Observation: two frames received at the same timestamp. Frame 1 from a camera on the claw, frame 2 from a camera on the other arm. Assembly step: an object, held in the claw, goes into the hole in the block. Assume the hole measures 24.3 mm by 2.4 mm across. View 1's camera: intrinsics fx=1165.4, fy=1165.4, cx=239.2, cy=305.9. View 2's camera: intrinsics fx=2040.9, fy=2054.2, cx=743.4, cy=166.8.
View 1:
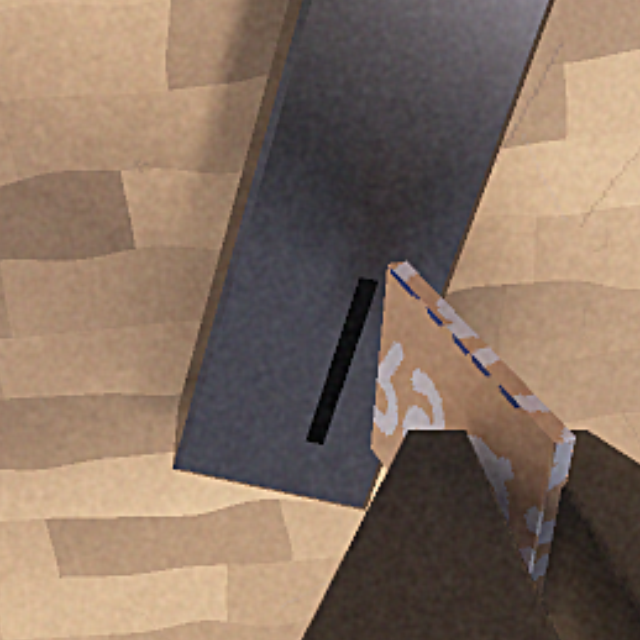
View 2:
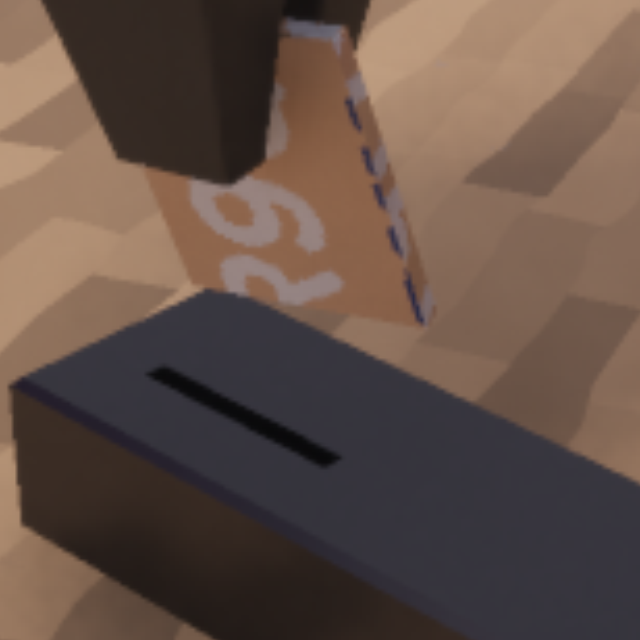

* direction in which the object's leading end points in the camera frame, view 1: [-0.33, -0.49, 0.81]
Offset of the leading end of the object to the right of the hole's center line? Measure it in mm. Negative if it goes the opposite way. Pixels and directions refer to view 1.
5.4
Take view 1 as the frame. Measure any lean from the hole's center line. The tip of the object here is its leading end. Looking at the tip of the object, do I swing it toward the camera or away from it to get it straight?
Away
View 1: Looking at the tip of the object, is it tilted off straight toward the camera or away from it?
Toward
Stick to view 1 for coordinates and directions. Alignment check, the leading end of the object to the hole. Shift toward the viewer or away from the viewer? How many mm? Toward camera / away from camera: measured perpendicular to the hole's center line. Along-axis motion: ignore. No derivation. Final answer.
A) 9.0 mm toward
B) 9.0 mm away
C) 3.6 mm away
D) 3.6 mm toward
B
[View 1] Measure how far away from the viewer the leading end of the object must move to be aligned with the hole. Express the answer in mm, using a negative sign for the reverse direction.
9.0
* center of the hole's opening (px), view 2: (241, 415)
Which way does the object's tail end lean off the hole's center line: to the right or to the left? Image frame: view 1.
right
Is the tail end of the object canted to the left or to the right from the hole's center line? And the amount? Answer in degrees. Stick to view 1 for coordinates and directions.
17.5 degrees right
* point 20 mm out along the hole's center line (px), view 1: (354, 450)
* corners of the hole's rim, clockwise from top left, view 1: (359, 276), (379, 281), (323, 445), (305, 441)
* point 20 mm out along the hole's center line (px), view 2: (235, 228)
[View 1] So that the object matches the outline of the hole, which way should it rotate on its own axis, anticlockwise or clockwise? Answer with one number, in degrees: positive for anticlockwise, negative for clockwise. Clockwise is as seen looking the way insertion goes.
-14.5
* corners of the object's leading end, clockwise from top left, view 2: (204, 270), (437, 313), (427, 330), (193, 287)
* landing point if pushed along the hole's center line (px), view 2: (315, 459)
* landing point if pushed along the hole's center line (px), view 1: (371, 292)
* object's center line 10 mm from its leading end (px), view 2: (282, 218)
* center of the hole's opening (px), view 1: (340, 363)
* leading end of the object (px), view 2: (313, 300)
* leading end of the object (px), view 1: (387, 357)
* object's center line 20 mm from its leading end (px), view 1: (476, 467)
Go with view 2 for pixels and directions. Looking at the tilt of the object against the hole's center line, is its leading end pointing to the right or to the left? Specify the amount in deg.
14.6 degrees right
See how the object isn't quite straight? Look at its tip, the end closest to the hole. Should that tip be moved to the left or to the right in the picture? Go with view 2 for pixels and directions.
Left
